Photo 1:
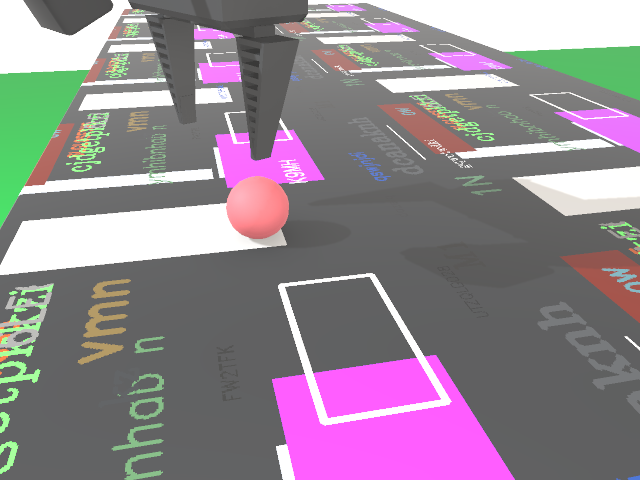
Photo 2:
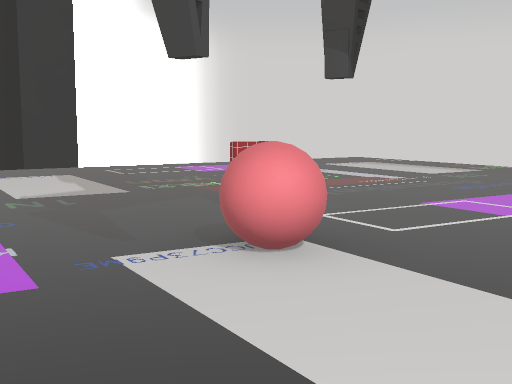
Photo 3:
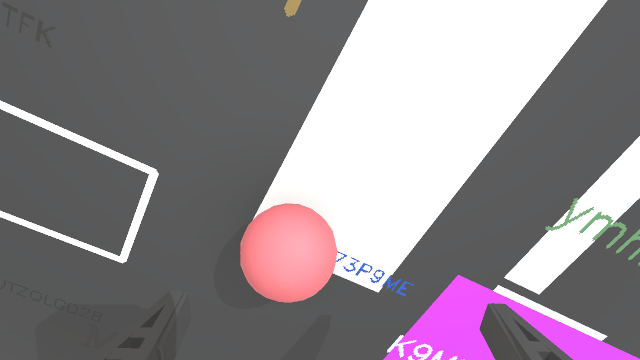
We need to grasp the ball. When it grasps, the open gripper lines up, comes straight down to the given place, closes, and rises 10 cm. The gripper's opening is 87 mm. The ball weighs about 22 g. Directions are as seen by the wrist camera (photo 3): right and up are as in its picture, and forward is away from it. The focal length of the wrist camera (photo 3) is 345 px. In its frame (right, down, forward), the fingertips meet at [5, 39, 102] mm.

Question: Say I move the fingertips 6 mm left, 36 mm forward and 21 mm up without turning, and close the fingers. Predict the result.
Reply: A finger catches its edge, and pushes it aside.

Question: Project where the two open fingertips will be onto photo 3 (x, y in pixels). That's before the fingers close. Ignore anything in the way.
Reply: [208, 218] and [425, 227]

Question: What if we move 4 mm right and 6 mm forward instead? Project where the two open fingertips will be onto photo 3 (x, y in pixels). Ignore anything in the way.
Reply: [209, 298] and [487, 309]

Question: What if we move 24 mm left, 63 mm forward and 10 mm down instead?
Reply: [189, 278] and [371, 285]

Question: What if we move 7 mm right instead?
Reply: [215, 305] and [507, 316]

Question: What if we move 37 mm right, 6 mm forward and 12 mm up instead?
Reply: [317, 260] and [590, 271]

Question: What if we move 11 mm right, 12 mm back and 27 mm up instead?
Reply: [214, 216] and [546, 231]

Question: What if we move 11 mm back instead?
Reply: [173, 321] and [503, 333]

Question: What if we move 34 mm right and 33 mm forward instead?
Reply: [309, 274] and [529, 283]
